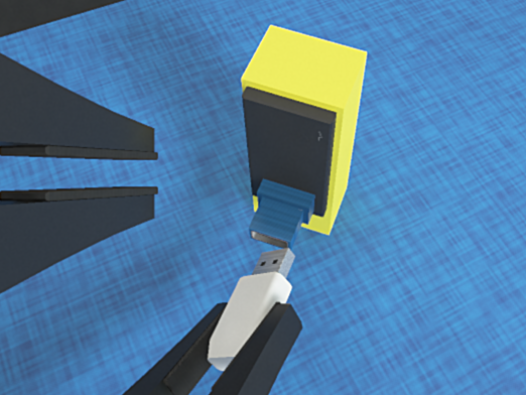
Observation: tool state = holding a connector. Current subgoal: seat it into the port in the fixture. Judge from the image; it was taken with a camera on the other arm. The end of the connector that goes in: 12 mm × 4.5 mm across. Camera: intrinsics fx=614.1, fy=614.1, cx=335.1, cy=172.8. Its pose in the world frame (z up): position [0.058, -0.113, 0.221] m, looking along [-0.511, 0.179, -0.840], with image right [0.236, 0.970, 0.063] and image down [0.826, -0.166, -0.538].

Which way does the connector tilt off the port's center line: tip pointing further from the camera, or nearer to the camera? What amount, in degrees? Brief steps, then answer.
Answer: Tip at x=278, y=254
30 mm back along its center line: x=245, y=328
If it were straight, that would be at x=244, y=335
The difference has a component of 5.1 px nearer to the camera
At about 0.9 px/mm, that's 5.1 / 0.9 = 5.7 mm
Its tail end leans asin(5.7 / 30) = 11° that way, so its tip points further from the camera
Answer: further, 11°
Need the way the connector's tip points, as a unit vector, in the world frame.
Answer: [-0.84, 0.51, -0.19]
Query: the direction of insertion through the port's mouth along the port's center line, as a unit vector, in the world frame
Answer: [-0.85, 0.52, 0.00]
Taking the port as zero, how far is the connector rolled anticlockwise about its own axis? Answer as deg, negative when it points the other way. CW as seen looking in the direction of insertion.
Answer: 39
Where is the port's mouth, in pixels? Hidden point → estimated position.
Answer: x=269, y=240
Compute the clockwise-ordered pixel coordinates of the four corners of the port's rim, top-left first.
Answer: x=252, y=231, x=286, y=242, x=287, y=248, x=252, y=237
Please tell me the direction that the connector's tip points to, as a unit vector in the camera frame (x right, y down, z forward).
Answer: [0.28, -0.68, 0.68]
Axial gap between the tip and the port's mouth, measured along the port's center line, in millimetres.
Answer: 3.2 mm
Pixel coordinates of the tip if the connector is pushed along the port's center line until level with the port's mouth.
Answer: x=281, y=246
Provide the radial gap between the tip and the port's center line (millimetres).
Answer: 4.7 mm
